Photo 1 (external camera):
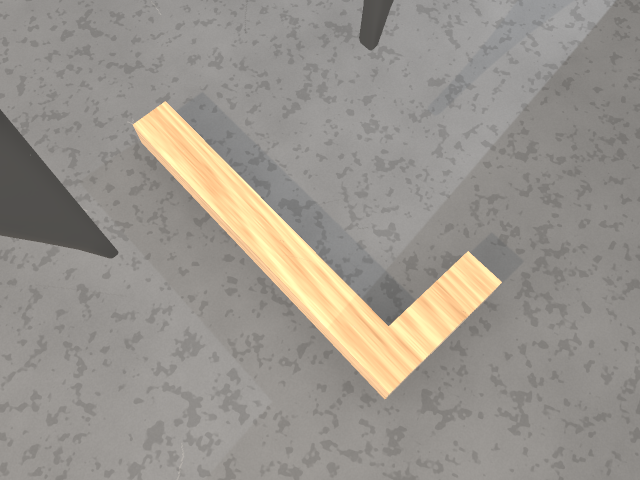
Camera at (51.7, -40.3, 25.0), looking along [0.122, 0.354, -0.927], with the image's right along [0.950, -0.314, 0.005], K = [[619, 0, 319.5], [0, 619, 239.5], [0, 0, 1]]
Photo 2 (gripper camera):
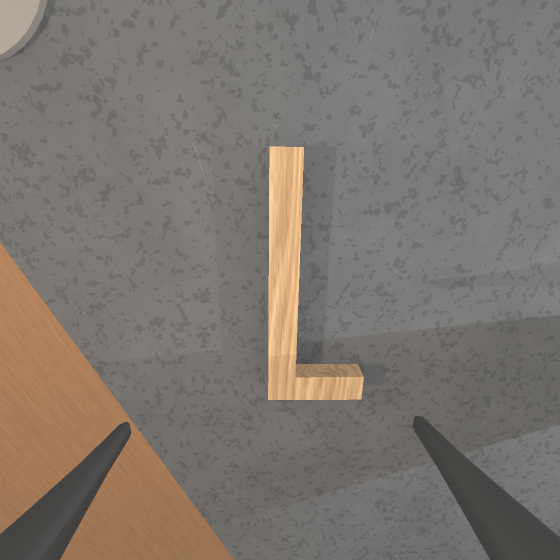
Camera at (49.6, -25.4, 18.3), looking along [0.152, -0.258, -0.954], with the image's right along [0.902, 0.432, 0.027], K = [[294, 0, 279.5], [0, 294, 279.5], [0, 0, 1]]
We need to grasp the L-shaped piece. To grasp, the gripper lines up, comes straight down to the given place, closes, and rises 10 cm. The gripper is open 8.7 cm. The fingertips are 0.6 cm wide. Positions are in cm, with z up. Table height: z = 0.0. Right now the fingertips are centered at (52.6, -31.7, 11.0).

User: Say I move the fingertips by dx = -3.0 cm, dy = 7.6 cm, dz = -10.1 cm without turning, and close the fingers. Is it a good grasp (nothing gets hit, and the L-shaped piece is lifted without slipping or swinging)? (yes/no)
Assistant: yes

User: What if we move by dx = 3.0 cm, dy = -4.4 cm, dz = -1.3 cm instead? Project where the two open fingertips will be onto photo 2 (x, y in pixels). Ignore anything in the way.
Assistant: (187, 507) and (402, 501)

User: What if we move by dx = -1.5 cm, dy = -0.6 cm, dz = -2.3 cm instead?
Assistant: (114, 378) and (344, 374)
